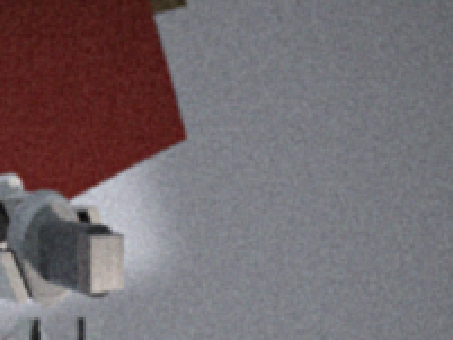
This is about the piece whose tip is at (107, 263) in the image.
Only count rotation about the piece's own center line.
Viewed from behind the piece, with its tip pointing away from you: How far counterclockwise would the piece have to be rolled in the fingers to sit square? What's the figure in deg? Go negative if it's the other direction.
-21

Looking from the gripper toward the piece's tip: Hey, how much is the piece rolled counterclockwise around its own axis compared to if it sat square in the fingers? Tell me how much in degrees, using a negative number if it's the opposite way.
21
